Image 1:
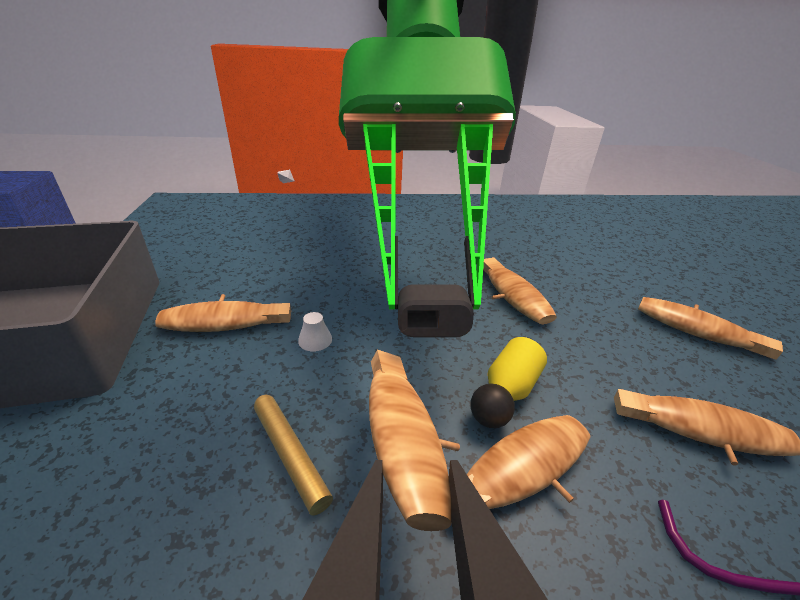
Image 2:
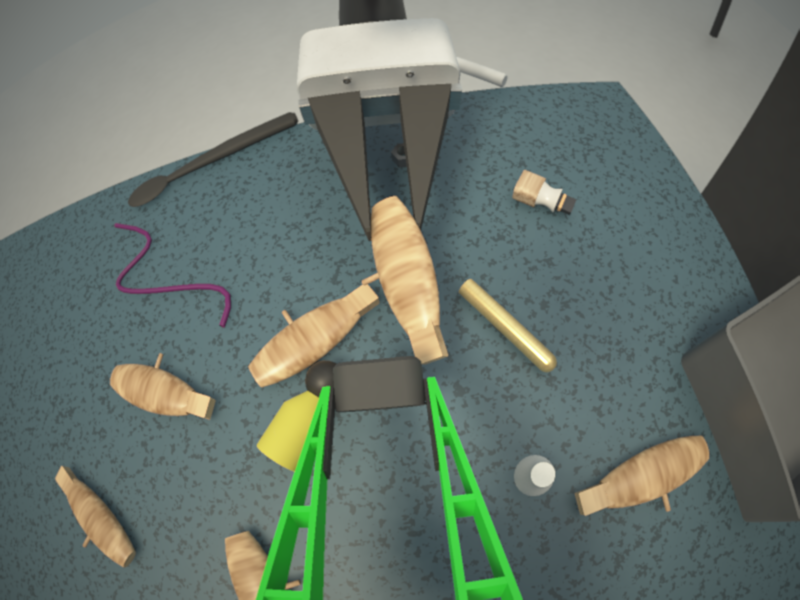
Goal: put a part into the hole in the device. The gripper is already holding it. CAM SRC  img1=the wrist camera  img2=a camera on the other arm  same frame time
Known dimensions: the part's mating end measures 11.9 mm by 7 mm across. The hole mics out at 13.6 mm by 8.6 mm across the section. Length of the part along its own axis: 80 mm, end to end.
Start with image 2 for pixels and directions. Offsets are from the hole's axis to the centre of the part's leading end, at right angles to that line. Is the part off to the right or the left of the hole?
It's off to the right.
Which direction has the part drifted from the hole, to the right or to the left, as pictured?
It has drifted to the right.
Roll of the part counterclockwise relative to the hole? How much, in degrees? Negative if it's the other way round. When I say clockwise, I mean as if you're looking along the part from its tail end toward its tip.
-27
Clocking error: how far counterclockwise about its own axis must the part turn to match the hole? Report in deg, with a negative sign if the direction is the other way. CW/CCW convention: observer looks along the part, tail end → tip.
27
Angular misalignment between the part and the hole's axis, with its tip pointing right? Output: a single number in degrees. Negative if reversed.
11
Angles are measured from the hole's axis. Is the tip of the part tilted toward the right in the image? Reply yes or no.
yes
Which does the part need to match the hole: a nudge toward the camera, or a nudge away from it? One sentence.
It needs a nudge toward the camera.
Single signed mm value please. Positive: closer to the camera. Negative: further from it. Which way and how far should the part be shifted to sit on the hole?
20.3
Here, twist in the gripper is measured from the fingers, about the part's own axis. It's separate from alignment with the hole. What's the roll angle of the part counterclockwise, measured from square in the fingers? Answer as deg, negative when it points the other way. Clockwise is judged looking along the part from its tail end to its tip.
-27
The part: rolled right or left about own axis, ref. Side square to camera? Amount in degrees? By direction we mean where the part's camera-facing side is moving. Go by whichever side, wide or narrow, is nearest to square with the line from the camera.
left, 22°
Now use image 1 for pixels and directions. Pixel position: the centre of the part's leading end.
(385, 358)
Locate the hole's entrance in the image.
(422, 319)
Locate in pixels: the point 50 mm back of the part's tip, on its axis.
(407, 441)
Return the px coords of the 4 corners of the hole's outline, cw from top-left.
(407, 310), (438, 310), (437, 327), (407, 327)
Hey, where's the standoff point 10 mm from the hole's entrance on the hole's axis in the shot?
(424, 331)
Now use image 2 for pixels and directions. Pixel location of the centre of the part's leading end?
(433, 360)
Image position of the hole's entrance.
(392, 360)
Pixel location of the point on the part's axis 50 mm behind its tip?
(401, 256)
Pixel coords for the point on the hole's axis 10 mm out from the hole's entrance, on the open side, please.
(389, 334)
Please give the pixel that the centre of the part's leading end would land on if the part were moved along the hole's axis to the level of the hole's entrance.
(433, 363)
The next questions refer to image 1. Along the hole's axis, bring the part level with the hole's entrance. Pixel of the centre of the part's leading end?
(385, 357)
